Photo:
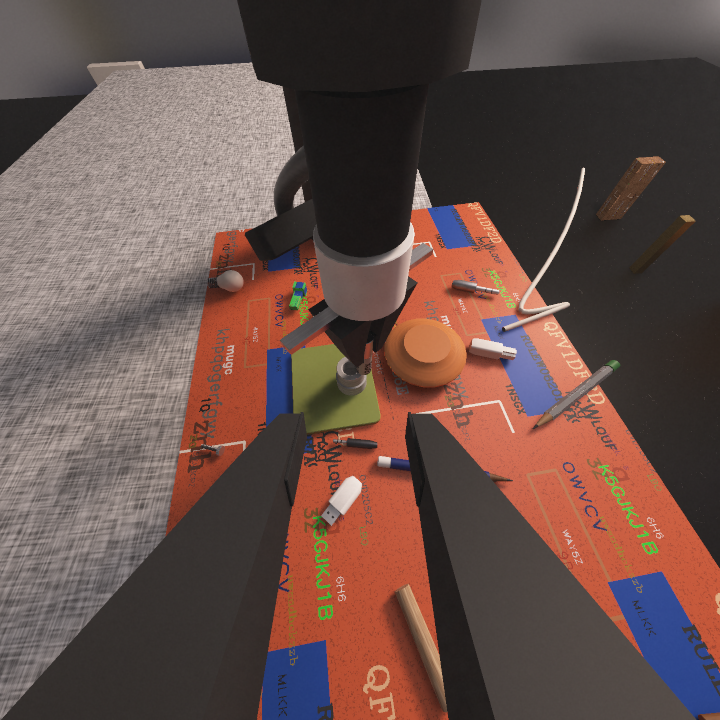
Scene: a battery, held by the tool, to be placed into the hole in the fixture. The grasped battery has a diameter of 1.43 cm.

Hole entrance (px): (350, 367)
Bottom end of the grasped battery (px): (363, 369)
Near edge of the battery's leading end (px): (364, 375)
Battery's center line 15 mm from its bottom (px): (364, 360)
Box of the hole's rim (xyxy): [342, 360, 358, 374]
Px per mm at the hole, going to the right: 1.0
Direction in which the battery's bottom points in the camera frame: [-0.01, 0.56, 0.83]
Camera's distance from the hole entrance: 28.7 cm
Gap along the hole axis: 1.5 mm
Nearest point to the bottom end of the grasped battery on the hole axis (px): (350, 366)
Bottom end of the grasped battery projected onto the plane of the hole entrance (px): (363, 369)
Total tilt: 3 degrees
